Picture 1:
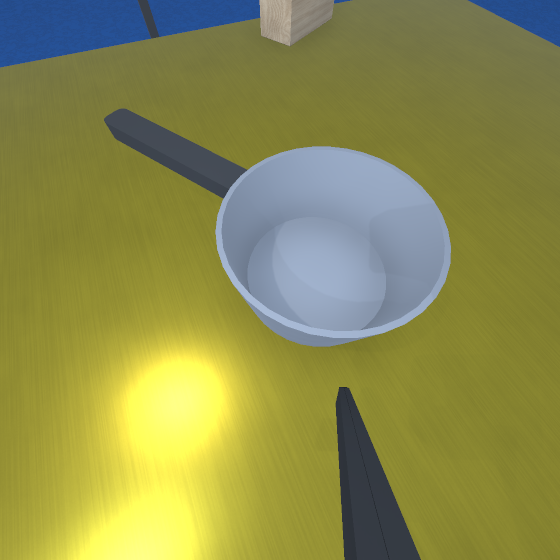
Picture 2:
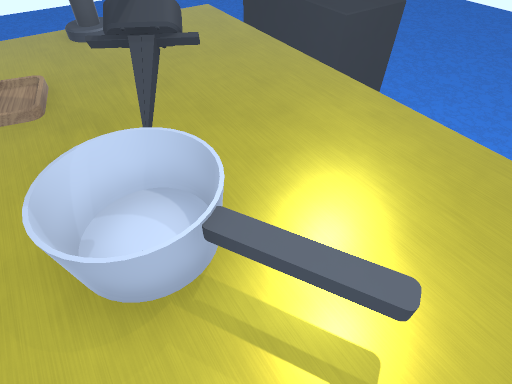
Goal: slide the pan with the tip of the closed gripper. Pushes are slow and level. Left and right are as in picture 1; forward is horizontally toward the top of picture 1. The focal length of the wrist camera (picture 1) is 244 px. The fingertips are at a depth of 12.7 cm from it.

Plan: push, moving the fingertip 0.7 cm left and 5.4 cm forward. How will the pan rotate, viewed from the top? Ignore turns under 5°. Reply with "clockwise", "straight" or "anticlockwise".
straight

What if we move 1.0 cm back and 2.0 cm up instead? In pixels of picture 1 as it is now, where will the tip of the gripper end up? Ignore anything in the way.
[355, 417]

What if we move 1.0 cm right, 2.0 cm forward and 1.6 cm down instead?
[347, 358]

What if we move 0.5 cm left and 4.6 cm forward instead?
[325, 309]

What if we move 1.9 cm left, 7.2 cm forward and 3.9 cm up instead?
[306, 235]

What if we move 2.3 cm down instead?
[332, 394]

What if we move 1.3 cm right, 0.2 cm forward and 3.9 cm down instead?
[346, 391]

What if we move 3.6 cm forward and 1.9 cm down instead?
[328, 333]
